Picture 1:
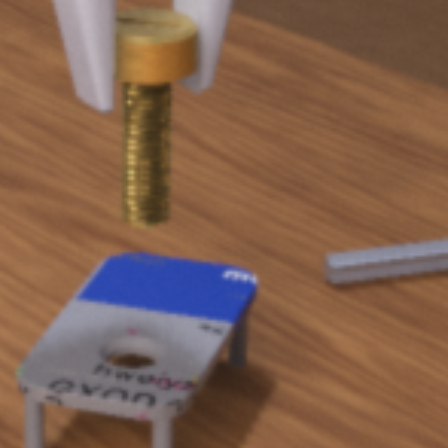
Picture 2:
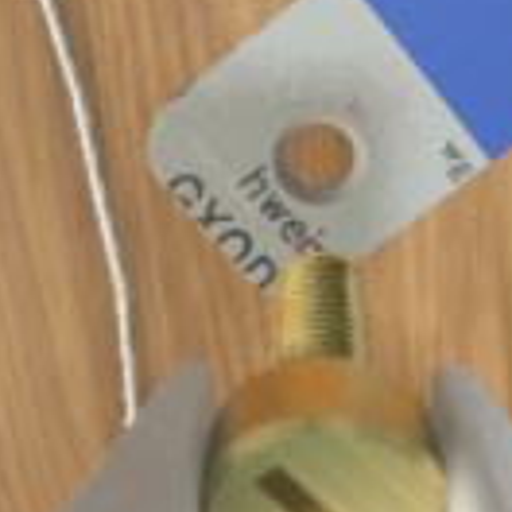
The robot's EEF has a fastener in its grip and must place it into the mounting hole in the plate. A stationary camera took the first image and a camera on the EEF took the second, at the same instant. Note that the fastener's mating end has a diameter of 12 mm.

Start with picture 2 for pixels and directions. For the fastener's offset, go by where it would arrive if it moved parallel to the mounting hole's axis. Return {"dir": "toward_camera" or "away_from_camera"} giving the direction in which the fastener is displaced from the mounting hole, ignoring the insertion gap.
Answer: {"dir": "away_from_camera"}
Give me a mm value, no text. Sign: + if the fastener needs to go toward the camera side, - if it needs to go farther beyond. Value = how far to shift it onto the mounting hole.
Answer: 5.9
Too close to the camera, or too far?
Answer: Too far.
